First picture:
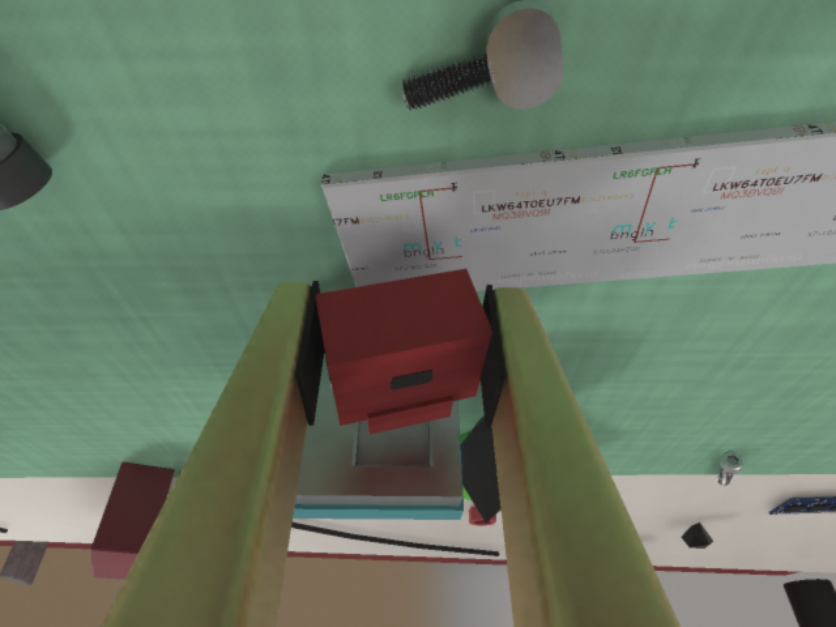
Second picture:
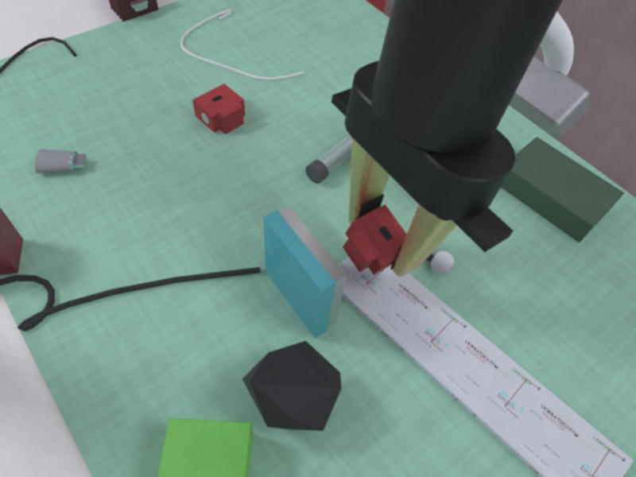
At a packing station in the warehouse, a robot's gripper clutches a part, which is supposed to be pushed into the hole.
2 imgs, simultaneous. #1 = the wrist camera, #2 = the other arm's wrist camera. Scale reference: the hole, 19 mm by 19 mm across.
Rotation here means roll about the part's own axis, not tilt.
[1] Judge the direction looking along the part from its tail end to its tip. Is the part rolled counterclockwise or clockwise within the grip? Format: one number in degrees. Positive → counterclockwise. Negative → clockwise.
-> 14
